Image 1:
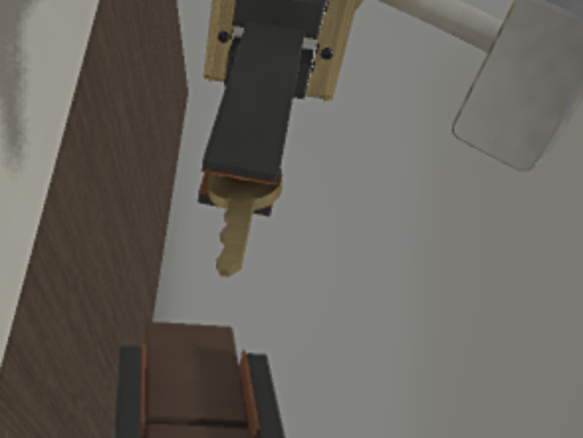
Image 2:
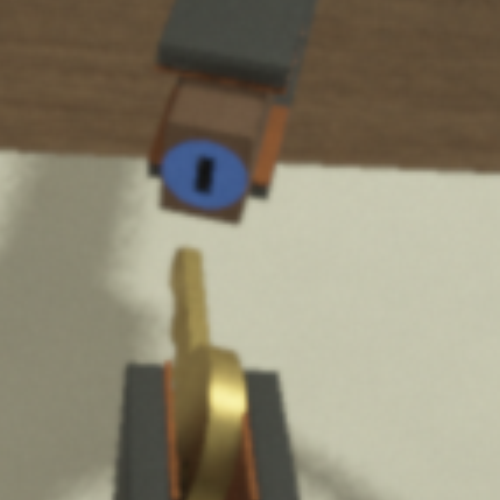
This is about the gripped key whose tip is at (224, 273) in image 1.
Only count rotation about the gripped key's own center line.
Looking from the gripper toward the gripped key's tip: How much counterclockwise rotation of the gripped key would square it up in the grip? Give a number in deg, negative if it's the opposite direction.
12
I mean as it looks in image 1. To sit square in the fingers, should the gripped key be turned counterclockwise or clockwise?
Clockwise
